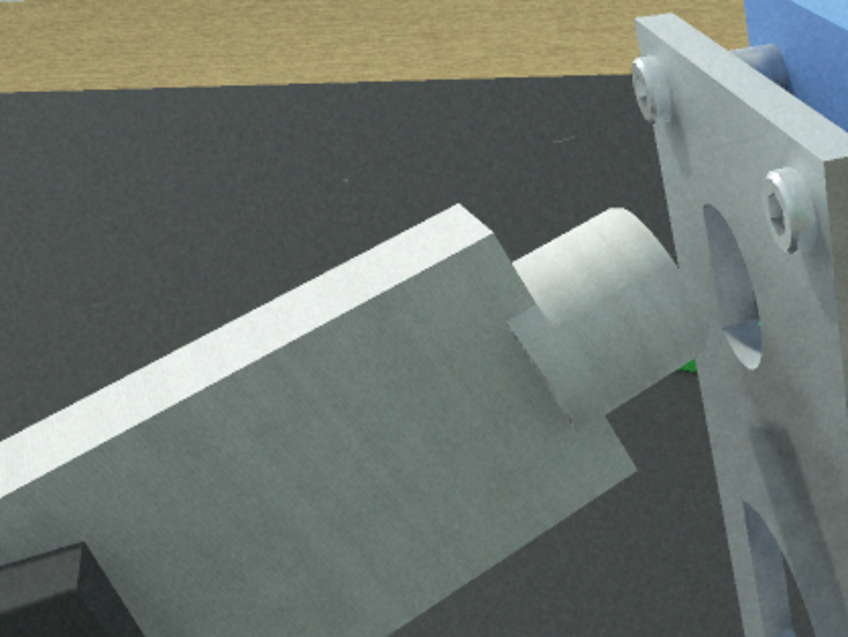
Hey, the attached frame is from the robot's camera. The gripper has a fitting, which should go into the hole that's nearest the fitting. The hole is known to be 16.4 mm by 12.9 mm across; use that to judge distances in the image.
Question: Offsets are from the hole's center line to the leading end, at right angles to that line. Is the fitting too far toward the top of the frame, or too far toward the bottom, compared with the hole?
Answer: Too far toward the top

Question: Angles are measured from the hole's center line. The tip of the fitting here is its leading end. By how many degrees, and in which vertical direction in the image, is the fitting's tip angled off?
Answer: 17° up

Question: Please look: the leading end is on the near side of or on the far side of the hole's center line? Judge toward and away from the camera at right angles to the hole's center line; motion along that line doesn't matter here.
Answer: Far side

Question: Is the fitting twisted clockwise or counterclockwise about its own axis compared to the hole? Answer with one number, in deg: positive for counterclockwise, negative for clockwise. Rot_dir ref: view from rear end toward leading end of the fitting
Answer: 2

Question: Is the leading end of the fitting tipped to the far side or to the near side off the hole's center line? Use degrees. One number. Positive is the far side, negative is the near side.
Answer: 1
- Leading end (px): (663, 278)
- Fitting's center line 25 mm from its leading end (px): (424, 420)
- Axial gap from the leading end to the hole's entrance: 5.0 mm
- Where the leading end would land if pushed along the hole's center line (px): (712, 266)
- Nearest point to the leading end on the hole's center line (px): (679, 300)
